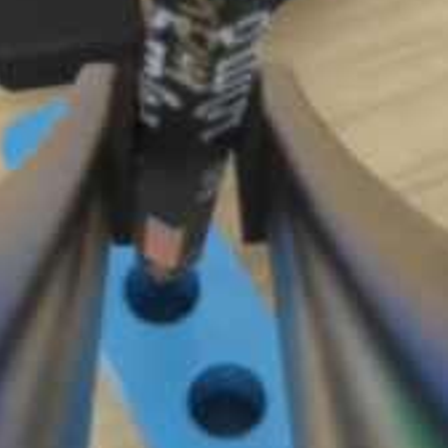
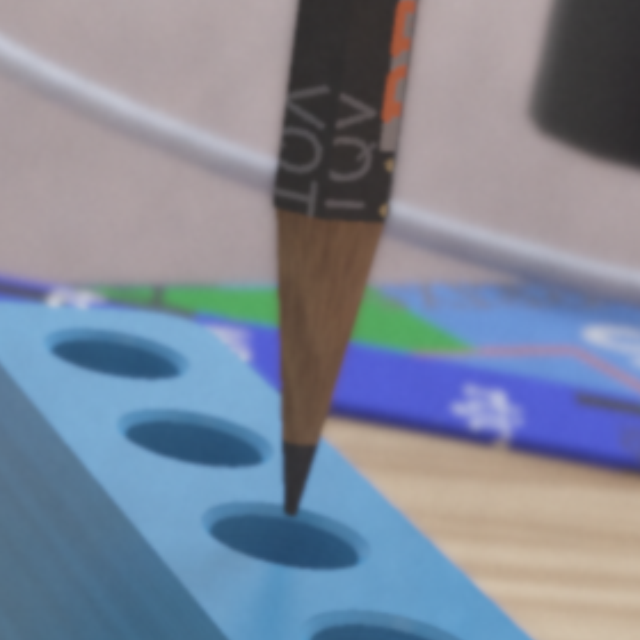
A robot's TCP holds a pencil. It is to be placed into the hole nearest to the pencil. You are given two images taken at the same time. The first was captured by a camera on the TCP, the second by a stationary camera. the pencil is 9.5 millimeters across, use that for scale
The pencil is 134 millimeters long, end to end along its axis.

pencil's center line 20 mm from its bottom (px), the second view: [326, 247]
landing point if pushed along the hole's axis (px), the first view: [161, 285]

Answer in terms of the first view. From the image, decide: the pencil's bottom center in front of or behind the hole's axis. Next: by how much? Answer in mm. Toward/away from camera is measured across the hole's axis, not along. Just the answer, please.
0.2 mm behind
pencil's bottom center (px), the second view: [290, 514]
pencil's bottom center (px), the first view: [161, 281]
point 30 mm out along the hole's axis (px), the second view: [368, 143]
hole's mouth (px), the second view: [286, 535]
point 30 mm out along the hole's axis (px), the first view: [152, 214]
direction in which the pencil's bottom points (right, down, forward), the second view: [-0.12, 0.97, 0.22]
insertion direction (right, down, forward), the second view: [-0.18, 0.93, 0.32]
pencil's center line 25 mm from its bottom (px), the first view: [168, 238]
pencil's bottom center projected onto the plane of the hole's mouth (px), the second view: [285, 536]

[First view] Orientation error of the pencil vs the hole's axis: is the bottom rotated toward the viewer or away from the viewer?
away

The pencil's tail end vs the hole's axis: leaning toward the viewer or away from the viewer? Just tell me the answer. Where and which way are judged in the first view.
toward
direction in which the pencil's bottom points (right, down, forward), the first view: [-0.04, 0.49, 0.87]
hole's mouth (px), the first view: [161, 286]
